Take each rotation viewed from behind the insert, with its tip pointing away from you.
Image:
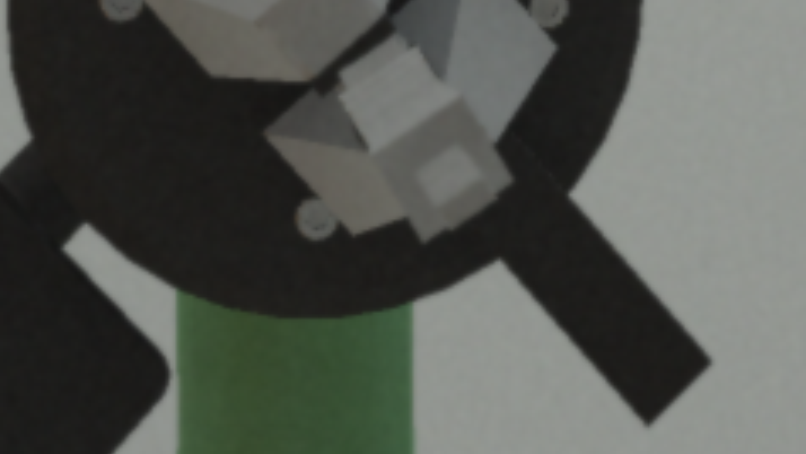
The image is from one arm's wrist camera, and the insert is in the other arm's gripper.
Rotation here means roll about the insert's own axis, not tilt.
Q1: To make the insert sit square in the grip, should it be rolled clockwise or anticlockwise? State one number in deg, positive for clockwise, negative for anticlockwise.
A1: 10
